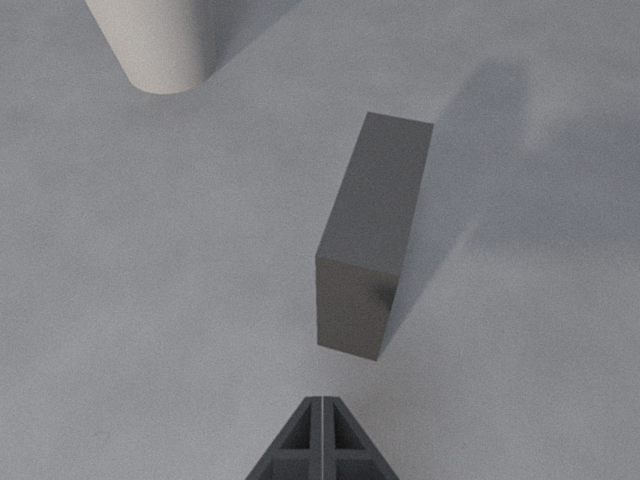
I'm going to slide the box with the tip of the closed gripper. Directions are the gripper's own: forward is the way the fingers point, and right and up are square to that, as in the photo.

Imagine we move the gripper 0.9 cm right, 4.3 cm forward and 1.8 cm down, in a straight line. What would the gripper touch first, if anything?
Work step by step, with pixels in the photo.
Path of the gripper's tip: (322, 425) to (347, 376)
Height above the table: 5.9 cm to 1.9 cm
Nothing is in the way.
Answer: Nothing

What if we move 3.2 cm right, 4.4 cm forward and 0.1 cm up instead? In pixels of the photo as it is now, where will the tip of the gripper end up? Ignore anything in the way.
(419, 330)

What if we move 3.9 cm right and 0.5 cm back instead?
(493, 441)
